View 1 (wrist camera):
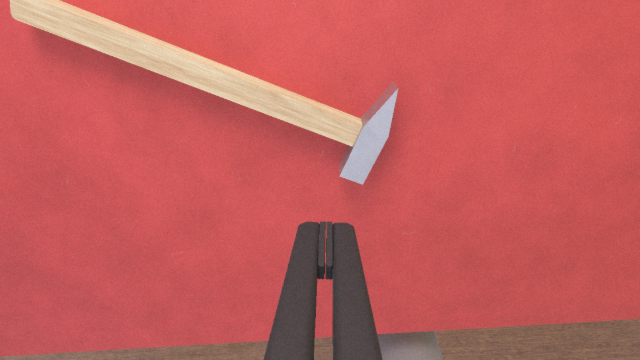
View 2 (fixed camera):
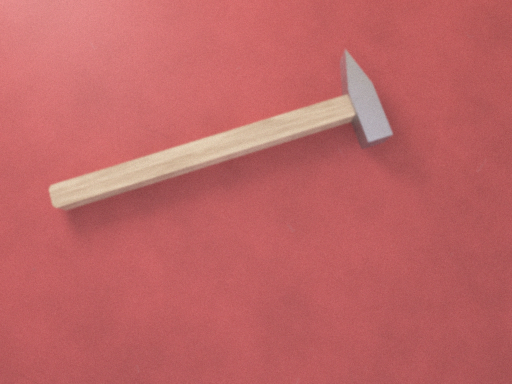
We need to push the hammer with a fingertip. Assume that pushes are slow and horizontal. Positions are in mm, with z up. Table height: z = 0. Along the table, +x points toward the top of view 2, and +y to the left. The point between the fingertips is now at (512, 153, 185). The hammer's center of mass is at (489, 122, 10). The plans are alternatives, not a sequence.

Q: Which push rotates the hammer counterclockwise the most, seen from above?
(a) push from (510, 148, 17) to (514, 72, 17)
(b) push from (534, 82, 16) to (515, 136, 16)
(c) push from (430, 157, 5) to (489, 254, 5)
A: (b)

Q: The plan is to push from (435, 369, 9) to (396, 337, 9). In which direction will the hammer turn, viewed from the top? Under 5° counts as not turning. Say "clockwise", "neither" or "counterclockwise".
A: counterclockwise

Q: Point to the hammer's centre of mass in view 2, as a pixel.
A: (336, 114)
